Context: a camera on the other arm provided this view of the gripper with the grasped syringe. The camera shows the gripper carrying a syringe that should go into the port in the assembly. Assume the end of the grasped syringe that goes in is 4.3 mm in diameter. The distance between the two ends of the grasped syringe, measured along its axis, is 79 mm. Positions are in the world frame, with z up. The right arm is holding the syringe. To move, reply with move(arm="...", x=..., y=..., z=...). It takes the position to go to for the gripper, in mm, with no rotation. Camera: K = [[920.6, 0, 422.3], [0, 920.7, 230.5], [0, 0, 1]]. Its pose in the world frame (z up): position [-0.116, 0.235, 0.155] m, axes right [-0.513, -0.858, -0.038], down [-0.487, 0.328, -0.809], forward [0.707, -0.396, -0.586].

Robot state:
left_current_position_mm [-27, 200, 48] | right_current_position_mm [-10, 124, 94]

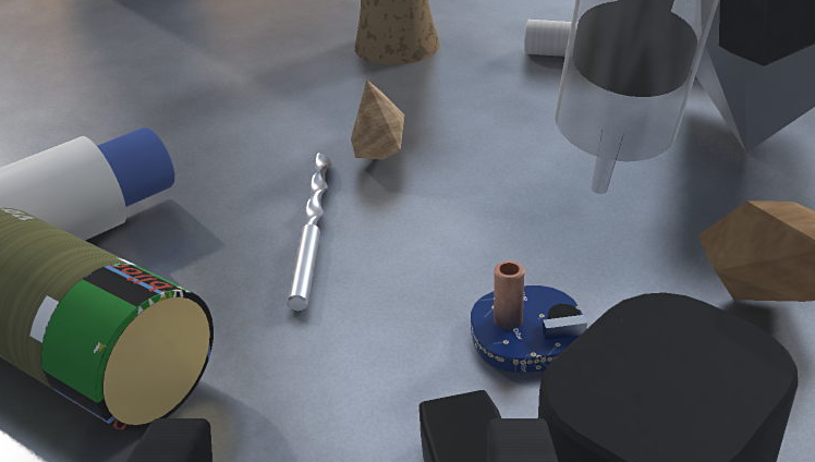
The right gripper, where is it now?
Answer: [-10, 124, 94]
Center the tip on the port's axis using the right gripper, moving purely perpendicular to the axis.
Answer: move(arm="right", x=7, y=134, z=94)
